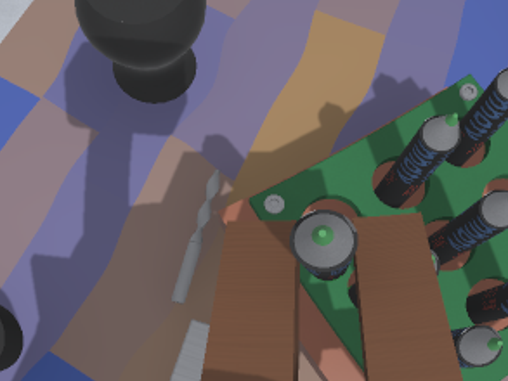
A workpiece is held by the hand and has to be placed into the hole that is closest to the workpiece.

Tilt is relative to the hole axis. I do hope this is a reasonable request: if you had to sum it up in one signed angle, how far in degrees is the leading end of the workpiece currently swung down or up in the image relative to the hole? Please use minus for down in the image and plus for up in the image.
+5°
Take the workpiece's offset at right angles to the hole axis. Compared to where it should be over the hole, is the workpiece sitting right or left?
left
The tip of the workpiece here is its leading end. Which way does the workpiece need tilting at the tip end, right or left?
Left
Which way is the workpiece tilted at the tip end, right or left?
Right
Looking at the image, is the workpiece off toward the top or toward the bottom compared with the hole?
It's off toward the bottom of the image.
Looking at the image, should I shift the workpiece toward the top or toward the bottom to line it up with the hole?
Shift it toward the top of the image.
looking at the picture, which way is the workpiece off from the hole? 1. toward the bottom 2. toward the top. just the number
1
